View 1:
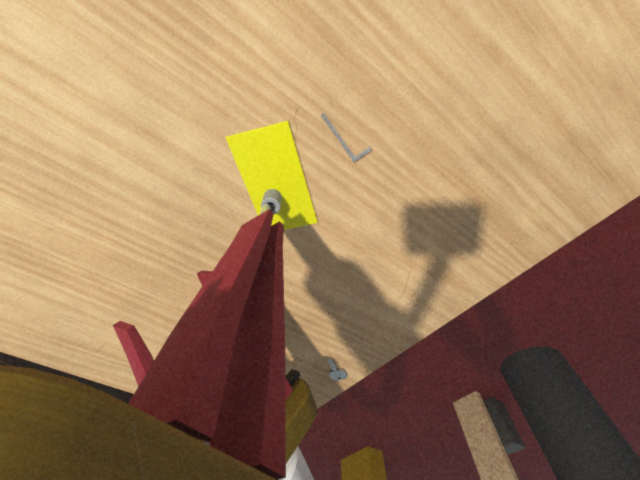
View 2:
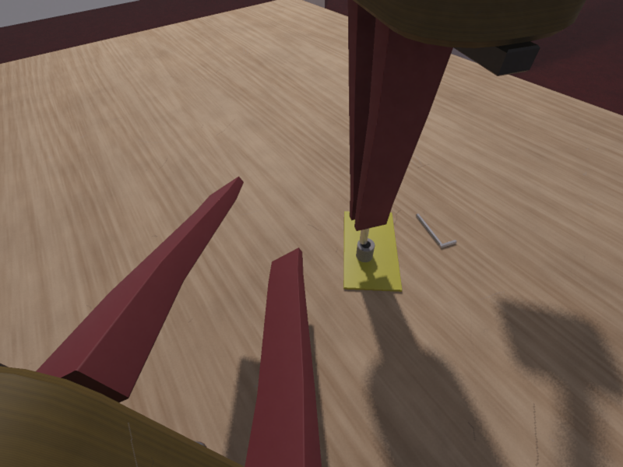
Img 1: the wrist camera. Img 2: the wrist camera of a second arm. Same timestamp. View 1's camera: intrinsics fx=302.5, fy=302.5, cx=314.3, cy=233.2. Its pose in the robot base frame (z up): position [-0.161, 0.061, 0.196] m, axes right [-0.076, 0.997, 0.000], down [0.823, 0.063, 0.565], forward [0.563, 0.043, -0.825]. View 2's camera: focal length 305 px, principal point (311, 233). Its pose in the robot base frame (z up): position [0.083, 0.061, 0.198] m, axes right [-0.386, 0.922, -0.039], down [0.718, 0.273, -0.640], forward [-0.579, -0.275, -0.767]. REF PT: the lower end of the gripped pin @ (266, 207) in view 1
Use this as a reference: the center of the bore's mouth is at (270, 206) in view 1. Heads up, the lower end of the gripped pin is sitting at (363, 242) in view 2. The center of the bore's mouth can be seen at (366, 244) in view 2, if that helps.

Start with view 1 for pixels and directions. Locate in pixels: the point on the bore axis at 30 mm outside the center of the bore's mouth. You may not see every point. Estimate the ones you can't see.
(264, 231)
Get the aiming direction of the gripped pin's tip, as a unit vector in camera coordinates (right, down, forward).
[0.00, -0.56, 0.83]
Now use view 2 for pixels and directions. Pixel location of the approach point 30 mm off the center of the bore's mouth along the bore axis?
(370, 216)
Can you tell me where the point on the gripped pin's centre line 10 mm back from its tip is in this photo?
(364, 233)
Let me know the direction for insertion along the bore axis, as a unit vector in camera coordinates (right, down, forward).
[0.04, 0.64, 0.77]
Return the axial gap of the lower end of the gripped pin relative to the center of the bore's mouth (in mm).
1.3
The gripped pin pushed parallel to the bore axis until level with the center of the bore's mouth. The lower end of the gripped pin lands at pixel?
(363, 243)
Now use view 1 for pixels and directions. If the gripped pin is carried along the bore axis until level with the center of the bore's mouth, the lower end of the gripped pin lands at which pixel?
(266, 206)
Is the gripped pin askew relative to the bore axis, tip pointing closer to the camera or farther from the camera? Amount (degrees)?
Hard to tell from this view: probably between 27° closer and 21° farther. A closer look or another angle would help.
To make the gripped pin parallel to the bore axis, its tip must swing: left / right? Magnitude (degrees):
Can't tell exactly from this view: somewhere between 40° left and 6° right. A closer look or another angle would help.
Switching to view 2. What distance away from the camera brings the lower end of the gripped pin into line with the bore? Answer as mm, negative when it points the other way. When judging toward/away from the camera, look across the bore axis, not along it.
-0.7
